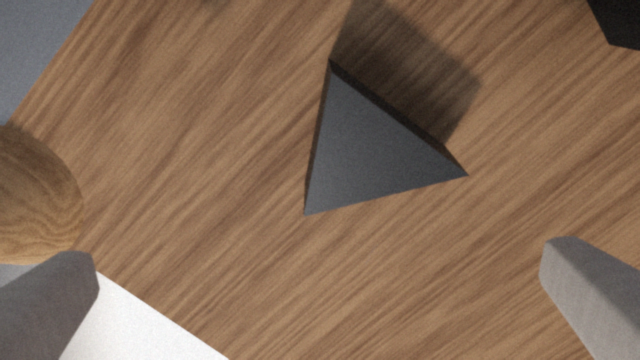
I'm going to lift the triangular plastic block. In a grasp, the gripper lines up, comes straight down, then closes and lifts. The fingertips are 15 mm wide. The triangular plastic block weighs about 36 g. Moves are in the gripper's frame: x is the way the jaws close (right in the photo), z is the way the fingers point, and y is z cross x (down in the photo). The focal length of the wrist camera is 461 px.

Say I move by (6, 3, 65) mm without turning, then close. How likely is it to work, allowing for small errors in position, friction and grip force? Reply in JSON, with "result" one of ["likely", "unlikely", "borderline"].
{"result": "borderline"}

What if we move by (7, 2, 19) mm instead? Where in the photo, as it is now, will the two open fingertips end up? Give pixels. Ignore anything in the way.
(151, 239) and (533, 228)

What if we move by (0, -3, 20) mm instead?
(124, 223) and (510, 212)

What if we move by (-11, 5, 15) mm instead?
(83, 258) and (475, 246)
